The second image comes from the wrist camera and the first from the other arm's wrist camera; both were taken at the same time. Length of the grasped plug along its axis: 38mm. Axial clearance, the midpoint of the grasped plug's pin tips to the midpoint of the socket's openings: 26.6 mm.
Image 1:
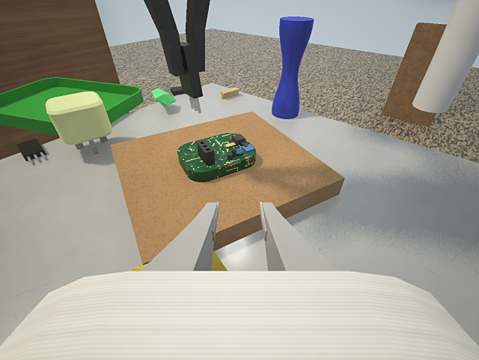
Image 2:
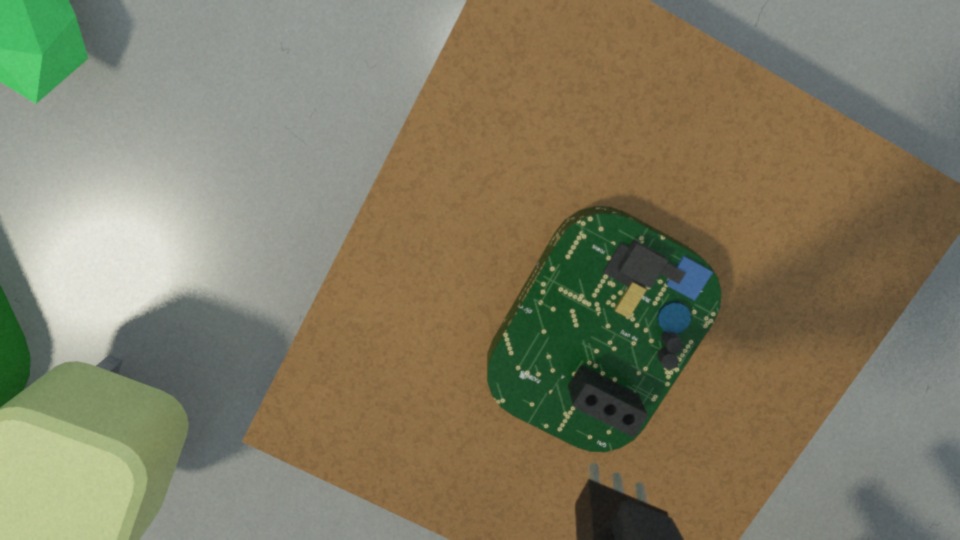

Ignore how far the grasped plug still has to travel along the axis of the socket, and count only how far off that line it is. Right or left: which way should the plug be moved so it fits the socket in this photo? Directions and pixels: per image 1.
right

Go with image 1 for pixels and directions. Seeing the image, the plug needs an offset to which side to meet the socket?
The right

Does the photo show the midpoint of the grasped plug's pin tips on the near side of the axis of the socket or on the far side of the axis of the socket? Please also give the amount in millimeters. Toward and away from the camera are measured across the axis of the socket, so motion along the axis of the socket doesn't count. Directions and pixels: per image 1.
Far side, 1 mm

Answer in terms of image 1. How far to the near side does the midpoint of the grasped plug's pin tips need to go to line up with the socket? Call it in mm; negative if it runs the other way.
1

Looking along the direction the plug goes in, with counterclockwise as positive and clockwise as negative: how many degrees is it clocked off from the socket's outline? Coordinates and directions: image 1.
5.4°

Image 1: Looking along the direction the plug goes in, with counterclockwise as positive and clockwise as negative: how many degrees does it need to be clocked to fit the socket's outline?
-5.4°

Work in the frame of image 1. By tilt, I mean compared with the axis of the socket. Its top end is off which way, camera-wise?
Away from the camera.

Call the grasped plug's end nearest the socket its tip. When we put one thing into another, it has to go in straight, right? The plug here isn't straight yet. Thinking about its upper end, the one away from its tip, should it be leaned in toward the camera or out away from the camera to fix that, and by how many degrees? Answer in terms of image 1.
In toward the camera, 1.8 degrees.

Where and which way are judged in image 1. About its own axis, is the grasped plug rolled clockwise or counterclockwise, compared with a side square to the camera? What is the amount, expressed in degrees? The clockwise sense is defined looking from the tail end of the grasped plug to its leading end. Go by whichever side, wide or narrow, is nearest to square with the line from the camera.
Counterclockwise, 21.7°
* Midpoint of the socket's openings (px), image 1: (205, 145)
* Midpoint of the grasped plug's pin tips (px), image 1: (196, 110)
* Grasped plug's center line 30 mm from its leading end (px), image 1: (185, 59)
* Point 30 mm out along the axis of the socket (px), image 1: (200, 105)
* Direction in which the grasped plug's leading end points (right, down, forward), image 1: [0.09, 0.78, 0.62]
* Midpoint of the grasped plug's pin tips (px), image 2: (616, 476)
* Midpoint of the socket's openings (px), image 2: (610, 410)
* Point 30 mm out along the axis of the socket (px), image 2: (634, 477)
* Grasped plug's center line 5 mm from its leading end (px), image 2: (618, 490)
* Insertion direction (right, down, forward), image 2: [0.00, -0.27, 0.96]
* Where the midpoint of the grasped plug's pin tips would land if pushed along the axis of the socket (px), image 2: (597, 417)
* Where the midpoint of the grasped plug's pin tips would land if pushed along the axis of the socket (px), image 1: (200, 145)
